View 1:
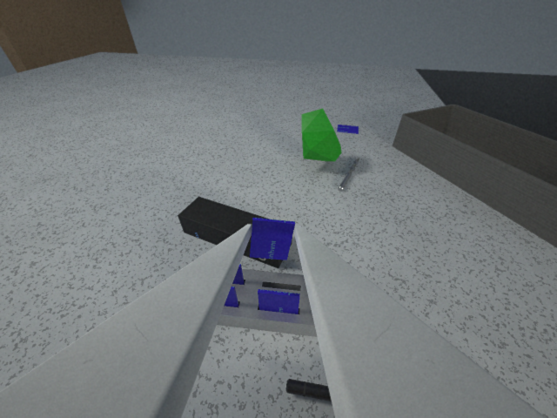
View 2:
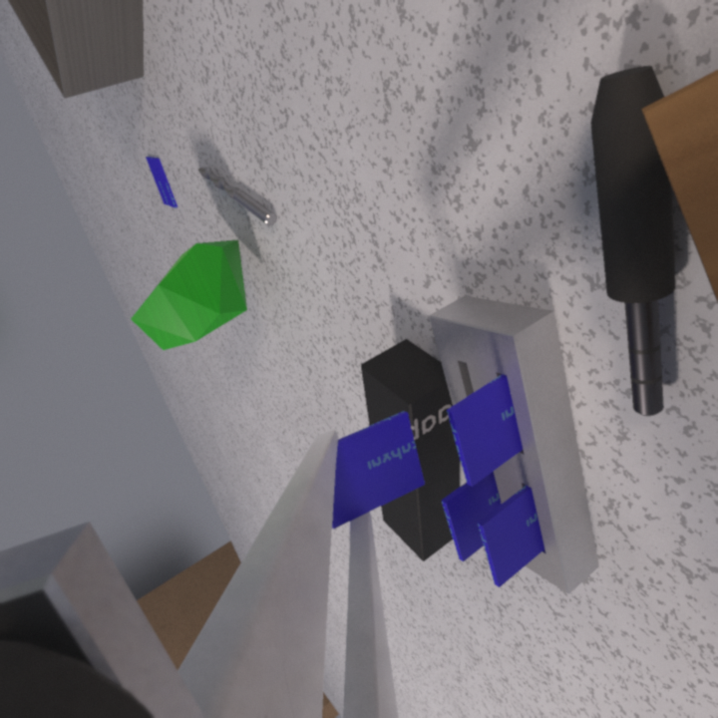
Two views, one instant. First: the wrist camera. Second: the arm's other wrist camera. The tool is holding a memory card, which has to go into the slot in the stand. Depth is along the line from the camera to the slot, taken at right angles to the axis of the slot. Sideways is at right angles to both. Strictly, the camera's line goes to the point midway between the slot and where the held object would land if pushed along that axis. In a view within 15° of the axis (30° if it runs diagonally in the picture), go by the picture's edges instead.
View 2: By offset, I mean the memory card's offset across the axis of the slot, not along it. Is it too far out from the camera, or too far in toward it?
Too far out from the camera, 12.2 mm.
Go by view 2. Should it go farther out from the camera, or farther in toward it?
Farther in toward the camera, 12.2 mm.
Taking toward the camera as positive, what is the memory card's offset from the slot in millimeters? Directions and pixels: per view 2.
-12.2 mm
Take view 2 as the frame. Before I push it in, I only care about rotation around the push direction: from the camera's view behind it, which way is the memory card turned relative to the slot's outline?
Counterclockwise
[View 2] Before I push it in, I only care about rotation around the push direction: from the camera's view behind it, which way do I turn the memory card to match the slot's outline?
Clockwise
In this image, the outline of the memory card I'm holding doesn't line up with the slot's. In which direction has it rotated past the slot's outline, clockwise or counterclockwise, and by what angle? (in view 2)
Counterclockwise, 6.6°.
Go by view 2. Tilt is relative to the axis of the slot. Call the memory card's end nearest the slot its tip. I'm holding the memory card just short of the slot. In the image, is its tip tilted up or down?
Down
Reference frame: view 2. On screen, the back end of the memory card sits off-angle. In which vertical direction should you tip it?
Down
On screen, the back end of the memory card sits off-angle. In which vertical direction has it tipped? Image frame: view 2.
Up
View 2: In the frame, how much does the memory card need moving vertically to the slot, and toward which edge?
2.8 mm, toward the top edge
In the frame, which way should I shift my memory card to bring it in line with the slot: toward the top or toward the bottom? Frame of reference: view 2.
top
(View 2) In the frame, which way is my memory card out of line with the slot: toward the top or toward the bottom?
bottom
